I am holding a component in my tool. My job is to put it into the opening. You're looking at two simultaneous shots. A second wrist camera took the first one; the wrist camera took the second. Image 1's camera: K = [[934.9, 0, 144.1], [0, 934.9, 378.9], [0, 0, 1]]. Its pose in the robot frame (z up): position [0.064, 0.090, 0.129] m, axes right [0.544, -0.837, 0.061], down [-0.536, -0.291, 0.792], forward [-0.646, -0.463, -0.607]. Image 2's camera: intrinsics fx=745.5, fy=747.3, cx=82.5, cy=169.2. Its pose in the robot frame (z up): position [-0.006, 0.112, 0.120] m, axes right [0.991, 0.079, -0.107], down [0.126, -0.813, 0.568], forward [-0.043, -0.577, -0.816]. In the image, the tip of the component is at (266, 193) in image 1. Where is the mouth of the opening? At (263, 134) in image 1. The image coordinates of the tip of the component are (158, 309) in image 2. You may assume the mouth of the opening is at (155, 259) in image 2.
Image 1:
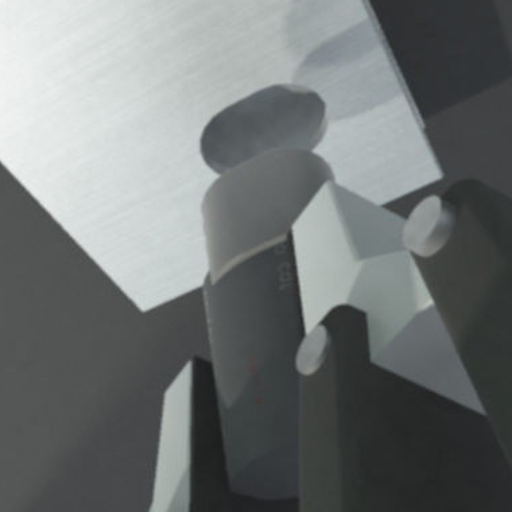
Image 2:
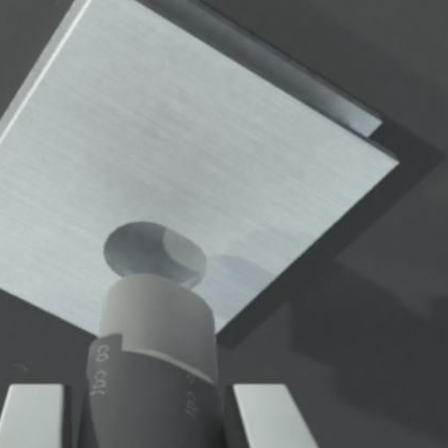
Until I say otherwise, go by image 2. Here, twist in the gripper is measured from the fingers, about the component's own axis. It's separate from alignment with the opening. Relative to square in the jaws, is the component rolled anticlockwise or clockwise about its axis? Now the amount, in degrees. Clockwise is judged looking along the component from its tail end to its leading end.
Clockwise, 29°

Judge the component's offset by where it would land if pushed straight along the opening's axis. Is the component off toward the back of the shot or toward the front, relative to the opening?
Toward the front

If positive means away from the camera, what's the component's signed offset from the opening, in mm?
-2.7 mm

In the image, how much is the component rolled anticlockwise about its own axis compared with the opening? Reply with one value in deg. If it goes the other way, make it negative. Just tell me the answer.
1

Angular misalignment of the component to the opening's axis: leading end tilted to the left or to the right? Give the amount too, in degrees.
0°

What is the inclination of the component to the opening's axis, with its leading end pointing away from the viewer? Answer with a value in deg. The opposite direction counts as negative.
0
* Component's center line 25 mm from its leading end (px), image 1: (294, 331)
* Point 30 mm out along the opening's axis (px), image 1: (295, 279)
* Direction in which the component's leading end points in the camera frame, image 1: [-0.06, -0.79, 0.61]
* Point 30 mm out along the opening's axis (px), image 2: (149, 392)
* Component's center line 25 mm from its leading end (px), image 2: (153, 441)
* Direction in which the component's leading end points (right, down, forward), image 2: [0.11, -0.57, 0.82]
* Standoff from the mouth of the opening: 15.4 mm
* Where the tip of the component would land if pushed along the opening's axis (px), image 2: (160, 248)
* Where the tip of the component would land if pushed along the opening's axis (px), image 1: (251, 123)

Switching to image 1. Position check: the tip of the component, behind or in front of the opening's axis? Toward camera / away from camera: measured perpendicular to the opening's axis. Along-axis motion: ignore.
In front

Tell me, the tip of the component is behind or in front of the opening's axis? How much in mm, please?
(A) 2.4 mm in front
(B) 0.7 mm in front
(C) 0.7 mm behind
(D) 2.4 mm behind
A
